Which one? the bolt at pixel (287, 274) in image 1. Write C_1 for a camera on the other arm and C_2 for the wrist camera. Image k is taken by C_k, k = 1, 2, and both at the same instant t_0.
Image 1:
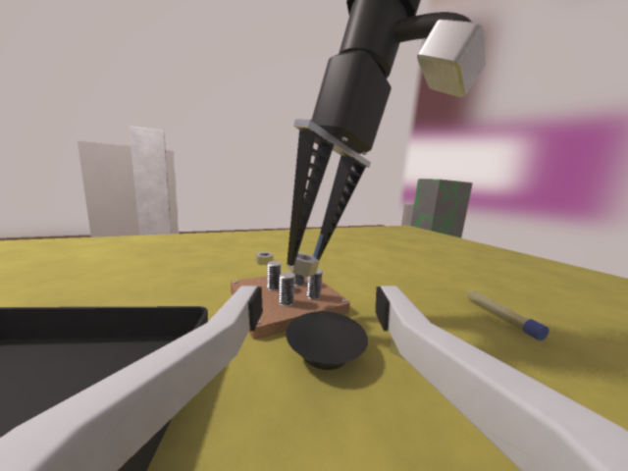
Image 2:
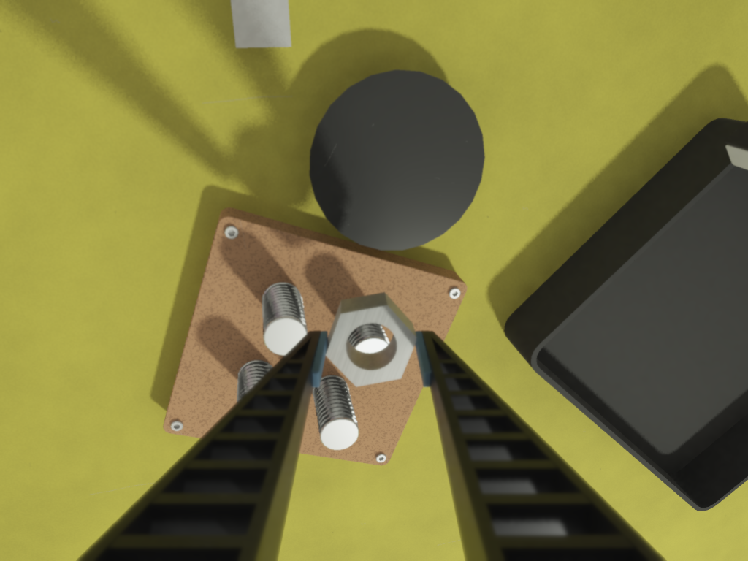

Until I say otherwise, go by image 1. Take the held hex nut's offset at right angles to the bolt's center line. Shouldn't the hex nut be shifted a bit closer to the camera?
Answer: No
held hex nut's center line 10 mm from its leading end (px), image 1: (303, 260)

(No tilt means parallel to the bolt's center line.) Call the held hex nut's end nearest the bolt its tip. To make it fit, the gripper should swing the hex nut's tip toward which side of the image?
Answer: Right

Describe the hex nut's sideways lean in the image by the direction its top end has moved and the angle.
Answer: Right, 11.1°
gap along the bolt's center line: 9 mm
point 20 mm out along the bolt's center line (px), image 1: (288, 256)
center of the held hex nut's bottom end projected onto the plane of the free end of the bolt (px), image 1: (300, 279)
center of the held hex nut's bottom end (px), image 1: (301, 270)
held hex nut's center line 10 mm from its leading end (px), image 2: (371, 342)

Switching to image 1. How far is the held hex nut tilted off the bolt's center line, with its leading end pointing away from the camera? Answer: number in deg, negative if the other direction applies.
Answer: -1.1
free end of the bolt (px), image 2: (371, 356)
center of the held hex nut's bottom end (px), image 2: (369, 330)
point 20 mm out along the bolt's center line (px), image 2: (383, 387)
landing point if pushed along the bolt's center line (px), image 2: (365, 318)
